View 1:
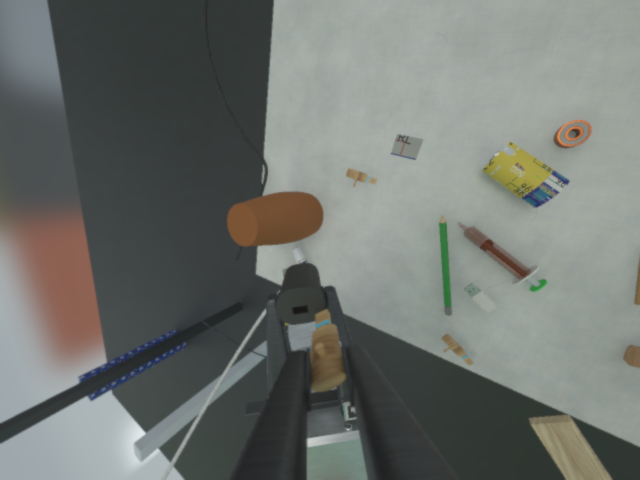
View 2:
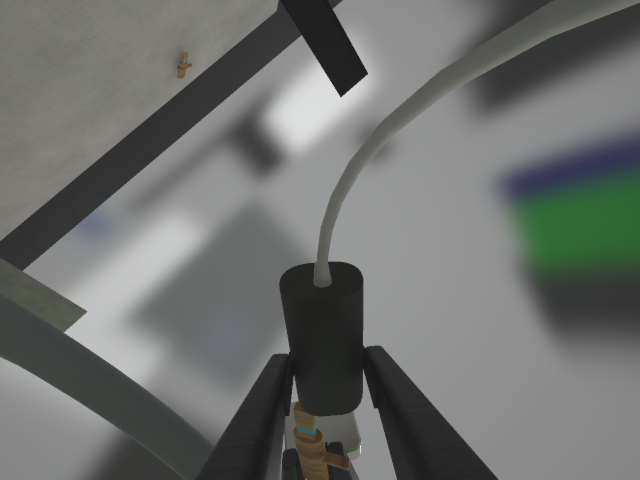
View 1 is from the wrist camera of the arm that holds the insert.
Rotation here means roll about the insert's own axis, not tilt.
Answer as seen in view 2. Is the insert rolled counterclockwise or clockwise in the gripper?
clockwise
